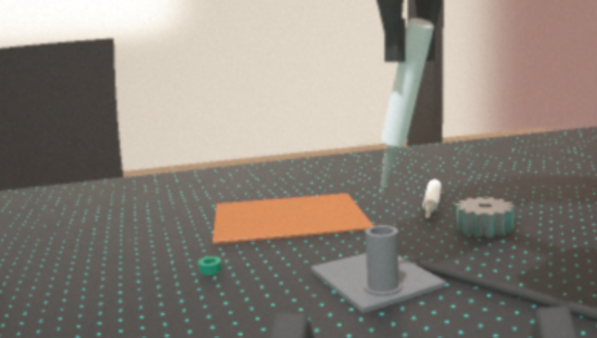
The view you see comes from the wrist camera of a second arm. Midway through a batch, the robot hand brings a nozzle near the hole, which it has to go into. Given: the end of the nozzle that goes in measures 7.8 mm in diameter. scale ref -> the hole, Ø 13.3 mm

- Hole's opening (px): (381, 230)
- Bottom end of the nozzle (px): (381, 193)
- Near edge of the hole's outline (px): (381, 235)
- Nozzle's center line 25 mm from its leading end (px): (390, 154)
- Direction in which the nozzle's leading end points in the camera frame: [-0.23, 0.87, 0.44]
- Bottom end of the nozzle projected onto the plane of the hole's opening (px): (382, 227)
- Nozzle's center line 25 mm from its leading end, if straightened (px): (380, 148)
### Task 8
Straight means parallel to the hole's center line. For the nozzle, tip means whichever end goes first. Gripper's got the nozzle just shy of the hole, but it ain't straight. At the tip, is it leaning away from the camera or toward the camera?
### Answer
Away
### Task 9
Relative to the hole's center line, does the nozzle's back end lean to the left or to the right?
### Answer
Right
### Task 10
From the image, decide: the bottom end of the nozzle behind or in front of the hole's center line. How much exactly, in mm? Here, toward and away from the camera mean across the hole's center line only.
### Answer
Hard to tell from this view: somewhere between 2.0 mm behind and 13.0 mm behind. A closer look or another angle would help.
